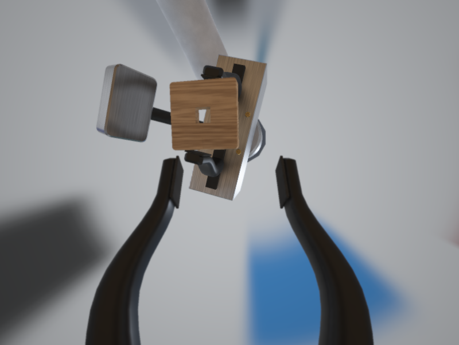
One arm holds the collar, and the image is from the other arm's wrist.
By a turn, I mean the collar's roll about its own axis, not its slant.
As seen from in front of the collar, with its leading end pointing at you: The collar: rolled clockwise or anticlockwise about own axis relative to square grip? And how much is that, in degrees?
Anticlockwise, 15°
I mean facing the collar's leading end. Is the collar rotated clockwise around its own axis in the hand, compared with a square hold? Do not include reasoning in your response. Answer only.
No
